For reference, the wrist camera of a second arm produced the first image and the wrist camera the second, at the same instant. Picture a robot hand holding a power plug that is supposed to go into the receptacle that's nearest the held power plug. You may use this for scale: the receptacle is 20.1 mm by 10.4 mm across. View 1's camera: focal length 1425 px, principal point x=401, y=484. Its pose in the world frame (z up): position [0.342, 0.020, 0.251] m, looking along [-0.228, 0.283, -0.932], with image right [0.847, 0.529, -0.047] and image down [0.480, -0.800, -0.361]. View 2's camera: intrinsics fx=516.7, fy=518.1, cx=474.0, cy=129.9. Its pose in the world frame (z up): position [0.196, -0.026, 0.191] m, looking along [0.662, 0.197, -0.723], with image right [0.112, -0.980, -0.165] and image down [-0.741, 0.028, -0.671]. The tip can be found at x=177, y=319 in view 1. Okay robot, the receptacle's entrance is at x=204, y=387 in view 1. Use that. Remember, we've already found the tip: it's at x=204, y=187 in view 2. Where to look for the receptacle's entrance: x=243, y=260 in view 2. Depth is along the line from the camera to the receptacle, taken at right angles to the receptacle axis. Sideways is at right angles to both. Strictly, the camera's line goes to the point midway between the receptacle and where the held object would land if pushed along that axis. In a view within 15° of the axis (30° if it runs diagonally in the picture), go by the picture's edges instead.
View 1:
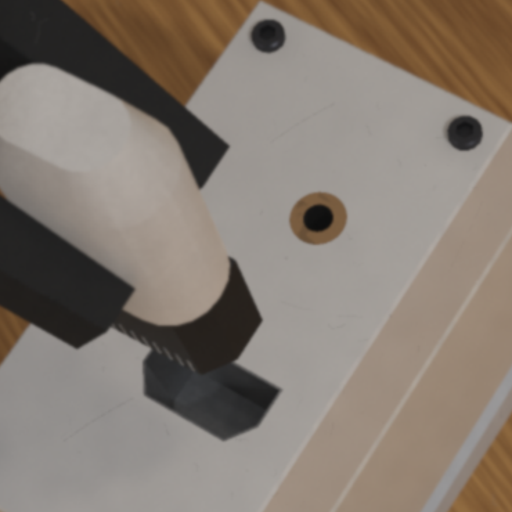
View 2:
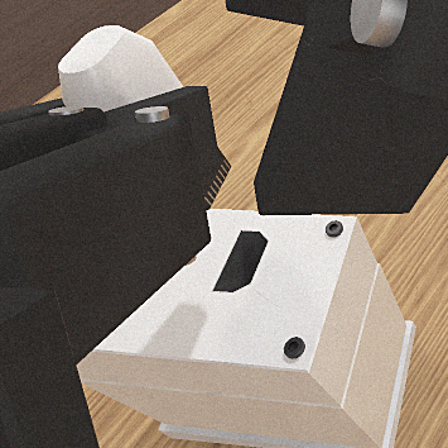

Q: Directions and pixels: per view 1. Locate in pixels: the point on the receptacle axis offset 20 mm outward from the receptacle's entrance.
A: x=170, y=334

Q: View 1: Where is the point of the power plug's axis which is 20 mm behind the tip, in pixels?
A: x=134, y=246

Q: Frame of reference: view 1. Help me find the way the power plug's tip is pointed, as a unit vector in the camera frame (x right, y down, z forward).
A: [0.09, 0.30, 0.95]

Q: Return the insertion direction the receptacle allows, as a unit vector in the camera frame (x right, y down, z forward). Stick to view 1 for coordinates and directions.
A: [0.09, 0.29, 0.95]

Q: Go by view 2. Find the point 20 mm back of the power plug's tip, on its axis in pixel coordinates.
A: x=163, y=137

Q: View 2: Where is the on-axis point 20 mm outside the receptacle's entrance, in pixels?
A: x=213, y=225

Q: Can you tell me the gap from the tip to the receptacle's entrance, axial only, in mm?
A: 31.1 mm

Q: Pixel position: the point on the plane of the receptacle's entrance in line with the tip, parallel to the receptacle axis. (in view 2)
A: x=250, y=246

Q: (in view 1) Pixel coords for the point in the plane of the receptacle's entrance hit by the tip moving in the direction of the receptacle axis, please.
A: x=229, y=404

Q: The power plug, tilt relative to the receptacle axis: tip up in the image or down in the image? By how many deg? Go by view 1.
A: down, 1 deg

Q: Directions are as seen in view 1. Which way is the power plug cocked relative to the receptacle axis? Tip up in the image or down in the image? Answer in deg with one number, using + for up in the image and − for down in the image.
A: -1

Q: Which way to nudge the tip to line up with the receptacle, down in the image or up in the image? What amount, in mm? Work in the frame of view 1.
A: up, 2.7 mm

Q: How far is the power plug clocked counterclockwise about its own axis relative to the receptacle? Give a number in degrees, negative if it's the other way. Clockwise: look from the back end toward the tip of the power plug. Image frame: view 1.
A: 2

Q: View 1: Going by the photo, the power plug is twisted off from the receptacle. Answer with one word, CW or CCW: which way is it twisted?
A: CCW
